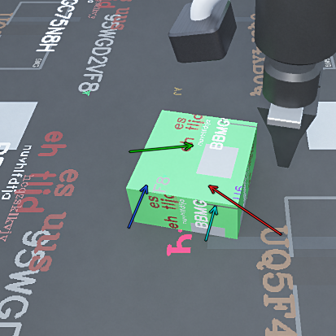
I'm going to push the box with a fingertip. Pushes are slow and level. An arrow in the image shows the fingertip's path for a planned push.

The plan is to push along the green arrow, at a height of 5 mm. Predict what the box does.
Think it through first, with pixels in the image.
The push goes from (129, 151) to (191, 145).
In the image, it goes mostly right.
The center of mass is at (197, 171). Projected to the push's height, it's at (198, 183).
The push's line passes above the center of mass.
Pushing right, above the center of mass, turns it clockwise.
Answer: It slides, and turns clockwise by about 25° (seen from above).
